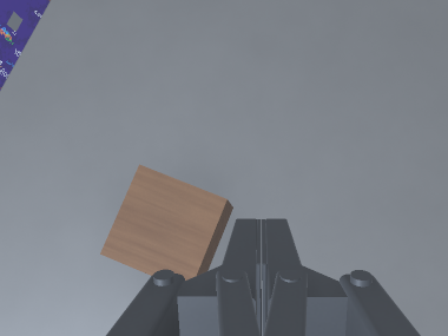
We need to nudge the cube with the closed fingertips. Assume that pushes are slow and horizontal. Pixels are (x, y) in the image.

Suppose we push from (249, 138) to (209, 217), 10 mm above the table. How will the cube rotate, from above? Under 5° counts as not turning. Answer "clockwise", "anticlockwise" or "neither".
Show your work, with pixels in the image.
In the image, it goes mostly down.
The center of mass is at (173, 228). Projected to the push's height, it's at (178, 229).
The push's line passes right of the center of mass.
Pushing down, right of the center of mass, turns it clockwise.
Answer: clockwise
